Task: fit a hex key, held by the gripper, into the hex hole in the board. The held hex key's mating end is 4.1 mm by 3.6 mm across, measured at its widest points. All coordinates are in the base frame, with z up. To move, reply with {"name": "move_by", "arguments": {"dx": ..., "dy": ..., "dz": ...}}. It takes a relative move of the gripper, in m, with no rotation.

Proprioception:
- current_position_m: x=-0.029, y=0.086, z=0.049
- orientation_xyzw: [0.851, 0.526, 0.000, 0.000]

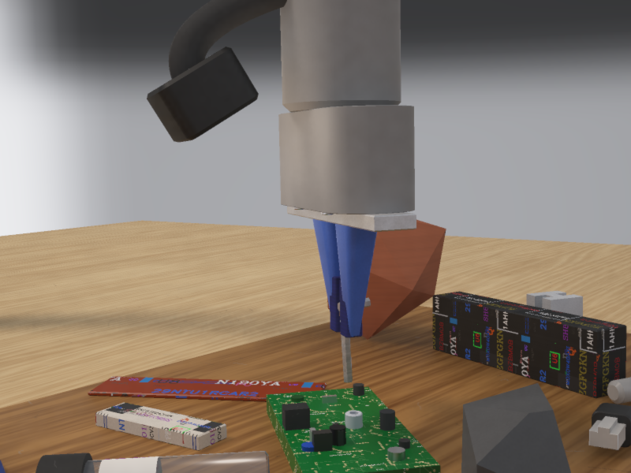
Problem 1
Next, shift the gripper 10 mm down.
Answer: {"name": "move_by", "arguments": {"dx": 0.000, "dy": 0.000, "dz": -0.010}}
